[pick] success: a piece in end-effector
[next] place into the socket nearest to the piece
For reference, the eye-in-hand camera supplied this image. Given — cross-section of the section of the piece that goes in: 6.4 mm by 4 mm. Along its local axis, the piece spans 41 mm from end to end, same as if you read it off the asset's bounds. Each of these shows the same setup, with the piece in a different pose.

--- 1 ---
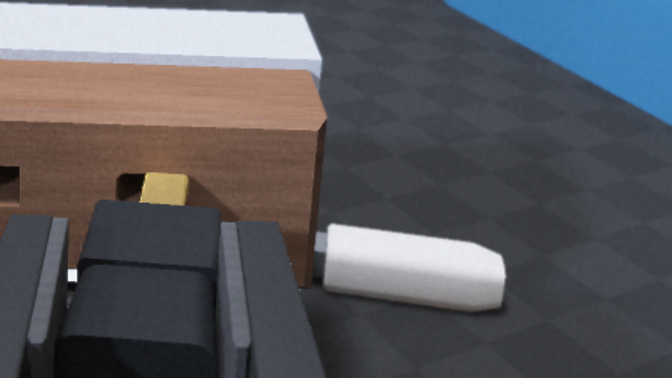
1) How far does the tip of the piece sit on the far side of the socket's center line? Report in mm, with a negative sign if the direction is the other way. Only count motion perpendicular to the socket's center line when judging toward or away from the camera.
-1
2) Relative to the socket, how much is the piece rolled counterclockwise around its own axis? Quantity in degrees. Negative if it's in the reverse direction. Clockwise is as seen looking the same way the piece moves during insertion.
0
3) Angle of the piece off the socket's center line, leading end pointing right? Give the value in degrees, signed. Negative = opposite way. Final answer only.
5
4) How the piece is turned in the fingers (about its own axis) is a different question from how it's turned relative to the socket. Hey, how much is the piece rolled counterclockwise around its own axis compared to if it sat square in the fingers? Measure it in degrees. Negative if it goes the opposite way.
0
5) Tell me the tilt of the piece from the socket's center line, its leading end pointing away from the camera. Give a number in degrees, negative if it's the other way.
-1
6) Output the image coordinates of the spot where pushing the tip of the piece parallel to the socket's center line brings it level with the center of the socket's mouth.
(166, 183)
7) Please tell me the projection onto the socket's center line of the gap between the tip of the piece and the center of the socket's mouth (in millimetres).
0 mm

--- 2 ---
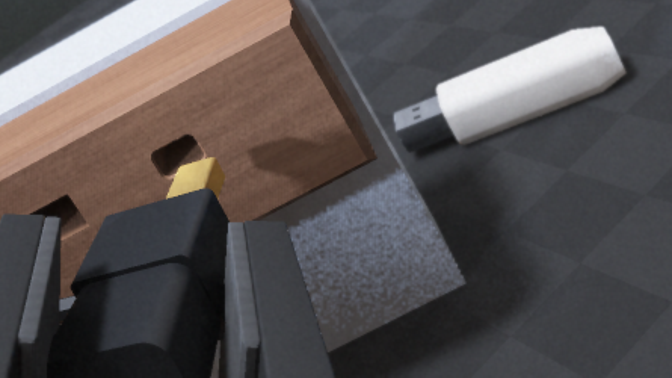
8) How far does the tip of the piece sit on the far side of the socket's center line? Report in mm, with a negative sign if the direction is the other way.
-2
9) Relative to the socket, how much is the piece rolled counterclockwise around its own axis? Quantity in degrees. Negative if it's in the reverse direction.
-4
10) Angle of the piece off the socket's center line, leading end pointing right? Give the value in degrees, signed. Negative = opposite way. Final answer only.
15
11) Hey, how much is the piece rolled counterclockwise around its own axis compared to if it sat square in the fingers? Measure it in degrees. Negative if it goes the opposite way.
30
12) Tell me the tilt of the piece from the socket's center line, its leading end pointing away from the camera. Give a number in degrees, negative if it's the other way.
-6
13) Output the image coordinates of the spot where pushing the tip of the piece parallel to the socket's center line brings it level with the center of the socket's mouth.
(200, 143)
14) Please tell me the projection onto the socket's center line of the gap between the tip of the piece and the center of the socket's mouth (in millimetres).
9 mm
